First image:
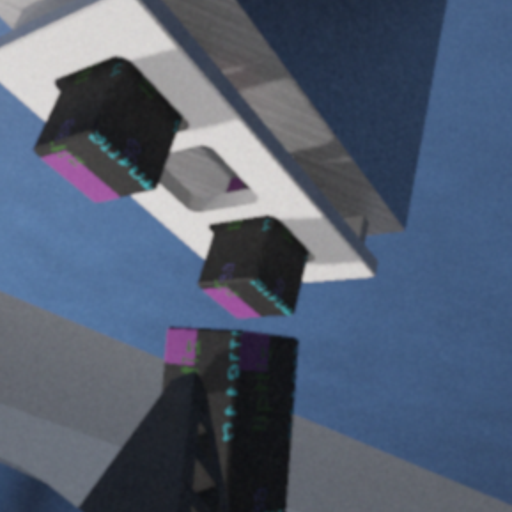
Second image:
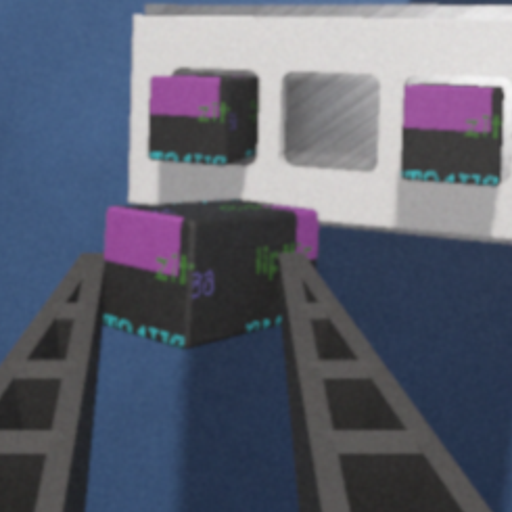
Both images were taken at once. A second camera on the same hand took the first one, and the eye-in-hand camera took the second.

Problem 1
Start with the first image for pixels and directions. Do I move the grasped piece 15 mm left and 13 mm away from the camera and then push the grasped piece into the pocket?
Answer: No. Swing the grasped piece's tail end 12° left and 18° toward the camera, pivoting on its tip. Then make that move, and slide it straight in.
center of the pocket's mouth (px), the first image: (199, 181)
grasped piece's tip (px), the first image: (233, 331)
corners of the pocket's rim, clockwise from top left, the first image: (134, 160), (208, 142), (264, 202), (192, 214)
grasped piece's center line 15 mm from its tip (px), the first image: (226, 418)
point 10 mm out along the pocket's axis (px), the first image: (186, 221)
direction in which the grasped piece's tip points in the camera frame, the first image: [0.08, -0.99, 0.09]
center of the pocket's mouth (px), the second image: (328, 122)
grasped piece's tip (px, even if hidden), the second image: (274, 255)
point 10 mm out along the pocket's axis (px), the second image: (317, 125)
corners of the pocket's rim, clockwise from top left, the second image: (281, 70), (381, 73), (377, 176), (277, 168)
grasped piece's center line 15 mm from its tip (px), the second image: (214, 264)
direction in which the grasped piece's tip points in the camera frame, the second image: [0.67, 0.06, 0.74]
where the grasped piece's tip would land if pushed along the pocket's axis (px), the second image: (319, 218)
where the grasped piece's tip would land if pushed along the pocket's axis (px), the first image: (279, 169)
